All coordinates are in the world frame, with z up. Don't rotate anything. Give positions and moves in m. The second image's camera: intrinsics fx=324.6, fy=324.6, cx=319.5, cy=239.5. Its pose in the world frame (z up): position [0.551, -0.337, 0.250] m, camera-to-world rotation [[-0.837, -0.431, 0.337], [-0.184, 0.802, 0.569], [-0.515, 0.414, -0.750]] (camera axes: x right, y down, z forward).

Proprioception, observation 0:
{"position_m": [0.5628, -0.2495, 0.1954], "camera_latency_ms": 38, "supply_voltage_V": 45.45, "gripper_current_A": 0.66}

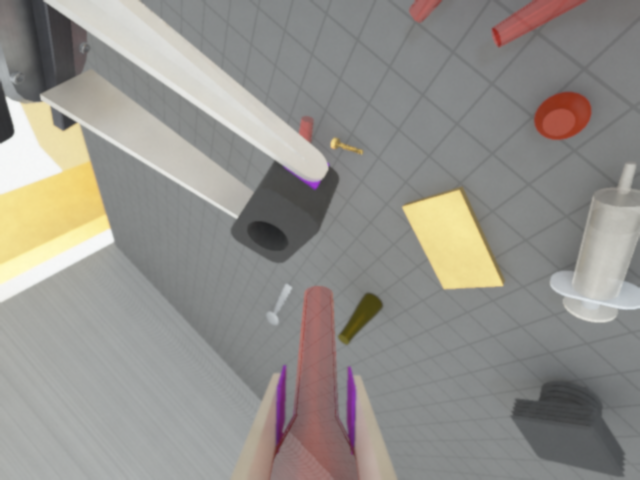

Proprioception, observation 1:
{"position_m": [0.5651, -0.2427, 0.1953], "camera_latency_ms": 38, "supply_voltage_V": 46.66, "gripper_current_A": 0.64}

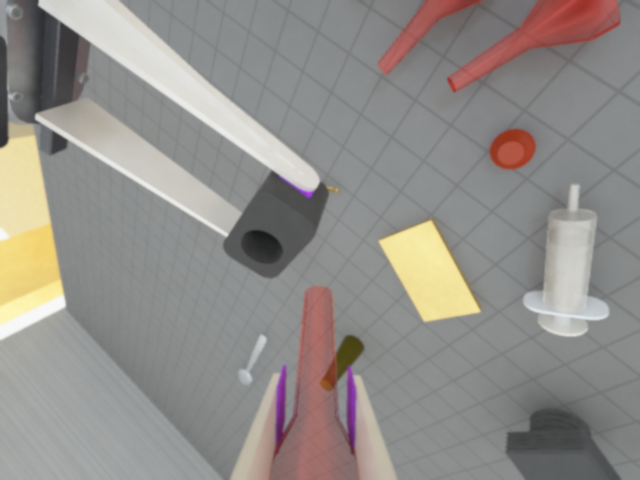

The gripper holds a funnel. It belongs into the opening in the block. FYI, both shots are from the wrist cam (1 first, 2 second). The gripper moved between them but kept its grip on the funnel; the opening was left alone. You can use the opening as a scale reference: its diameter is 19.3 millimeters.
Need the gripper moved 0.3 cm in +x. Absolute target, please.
[0.5681, -0.2427, 0.1953]
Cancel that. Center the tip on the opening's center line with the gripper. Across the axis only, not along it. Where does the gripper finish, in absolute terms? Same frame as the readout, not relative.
[0.5927, -0.2371, 0.2052]
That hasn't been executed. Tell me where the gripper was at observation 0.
[0.5628, -0.2495, 0.1954]
